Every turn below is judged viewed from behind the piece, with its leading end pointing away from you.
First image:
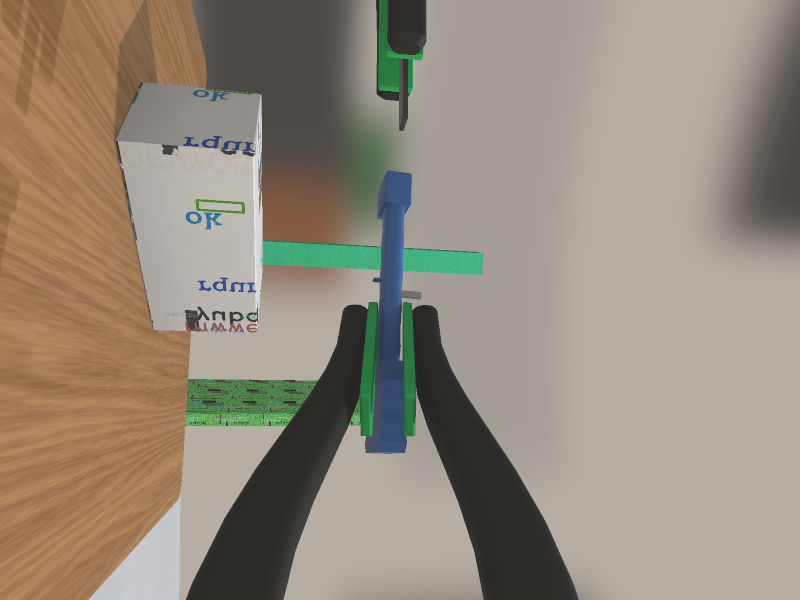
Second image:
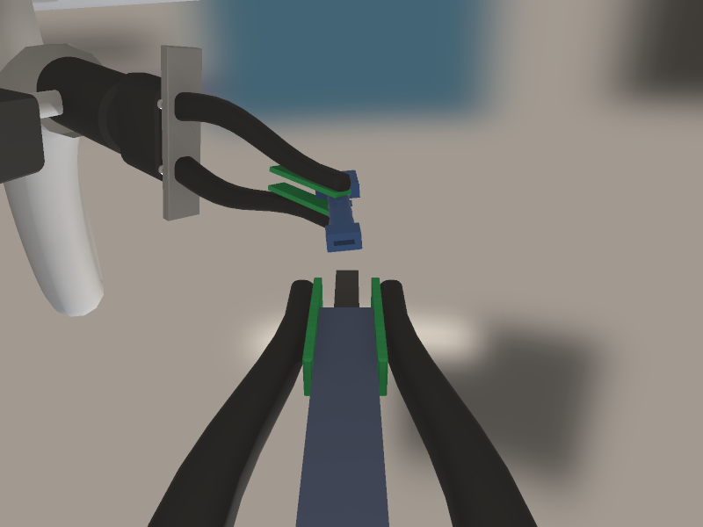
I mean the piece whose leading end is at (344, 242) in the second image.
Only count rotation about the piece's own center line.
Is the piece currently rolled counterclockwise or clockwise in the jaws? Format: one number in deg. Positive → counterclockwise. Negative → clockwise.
-13
